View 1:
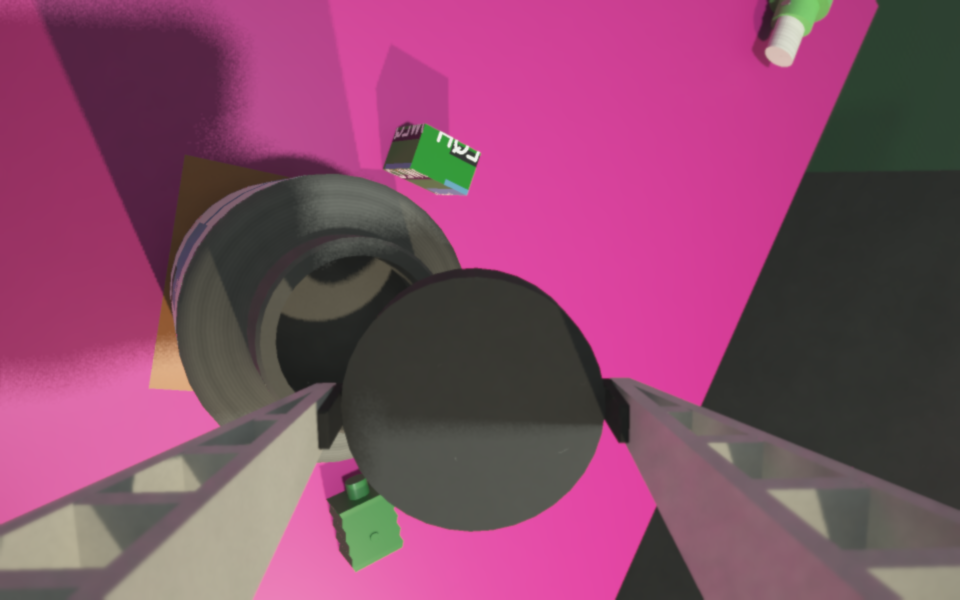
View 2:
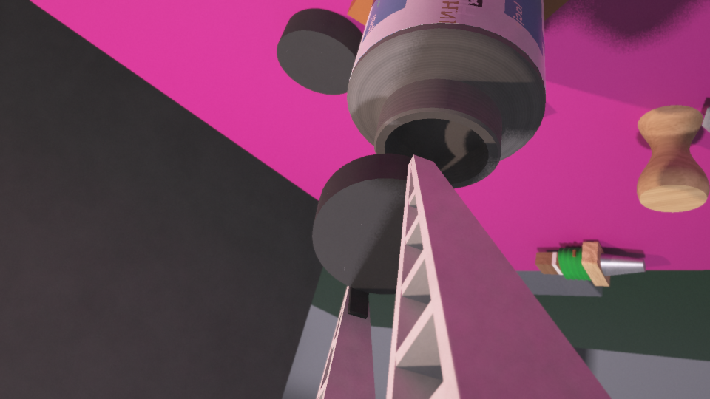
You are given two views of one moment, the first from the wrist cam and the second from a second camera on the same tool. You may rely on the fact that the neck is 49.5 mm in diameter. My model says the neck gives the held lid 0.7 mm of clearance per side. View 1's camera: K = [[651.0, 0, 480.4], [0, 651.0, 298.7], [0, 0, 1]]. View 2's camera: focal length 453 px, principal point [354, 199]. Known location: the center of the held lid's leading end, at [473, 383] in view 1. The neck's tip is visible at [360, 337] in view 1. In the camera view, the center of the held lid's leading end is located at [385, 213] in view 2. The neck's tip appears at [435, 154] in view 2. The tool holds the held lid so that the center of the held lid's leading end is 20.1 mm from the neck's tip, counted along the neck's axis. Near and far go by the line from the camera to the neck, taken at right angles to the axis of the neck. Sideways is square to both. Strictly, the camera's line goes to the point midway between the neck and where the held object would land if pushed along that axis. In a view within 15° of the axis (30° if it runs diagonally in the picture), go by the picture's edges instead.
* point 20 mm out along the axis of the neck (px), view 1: [385, 354]
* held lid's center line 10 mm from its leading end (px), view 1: [473, 396]
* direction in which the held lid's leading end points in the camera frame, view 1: [-0.02, -0.15, 0.99]
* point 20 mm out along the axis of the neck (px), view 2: [429, 196]
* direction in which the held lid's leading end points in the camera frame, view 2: [0.06, -0.55, 0.83]
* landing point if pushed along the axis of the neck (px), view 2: [393, 173]
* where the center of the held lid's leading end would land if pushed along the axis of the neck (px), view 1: [440, 364]
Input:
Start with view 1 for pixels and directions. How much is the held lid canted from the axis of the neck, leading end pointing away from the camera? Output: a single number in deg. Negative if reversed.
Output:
21
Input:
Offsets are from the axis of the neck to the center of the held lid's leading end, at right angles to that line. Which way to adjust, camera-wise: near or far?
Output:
Near.
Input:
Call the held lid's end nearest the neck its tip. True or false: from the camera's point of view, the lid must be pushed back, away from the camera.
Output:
False
